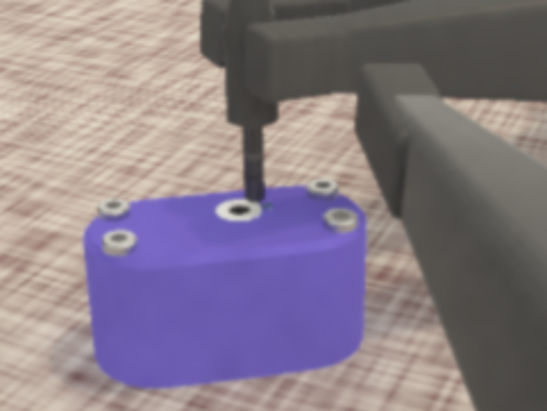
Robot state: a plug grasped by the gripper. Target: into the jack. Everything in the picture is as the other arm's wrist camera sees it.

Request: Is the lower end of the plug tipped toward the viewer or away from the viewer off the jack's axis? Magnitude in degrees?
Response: 4° toward
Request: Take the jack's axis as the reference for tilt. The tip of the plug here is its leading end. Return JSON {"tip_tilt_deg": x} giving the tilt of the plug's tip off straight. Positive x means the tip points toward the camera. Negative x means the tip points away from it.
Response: {"tip_tilt_deg": 4}
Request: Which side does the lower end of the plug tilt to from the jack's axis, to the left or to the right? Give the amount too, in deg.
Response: 0°
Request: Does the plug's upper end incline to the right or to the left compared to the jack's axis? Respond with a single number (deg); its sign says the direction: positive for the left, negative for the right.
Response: 0
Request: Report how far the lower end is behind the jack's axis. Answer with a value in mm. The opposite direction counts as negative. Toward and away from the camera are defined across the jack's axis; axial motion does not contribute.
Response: 1.4
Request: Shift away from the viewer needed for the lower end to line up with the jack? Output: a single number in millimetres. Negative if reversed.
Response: -1.4
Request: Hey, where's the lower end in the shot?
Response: [254, 200]
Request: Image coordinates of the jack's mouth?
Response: [239, 210]
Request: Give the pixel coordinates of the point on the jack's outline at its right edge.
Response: [250, 210]
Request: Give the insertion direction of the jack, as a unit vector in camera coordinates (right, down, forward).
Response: [0.00, 0.94, 0.33]
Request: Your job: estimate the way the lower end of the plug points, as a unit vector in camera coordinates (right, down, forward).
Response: [0.01, 0.96, 0.28]
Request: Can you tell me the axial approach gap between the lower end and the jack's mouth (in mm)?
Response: 1.0
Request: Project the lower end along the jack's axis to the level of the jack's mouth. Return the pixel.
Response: [254, 206]
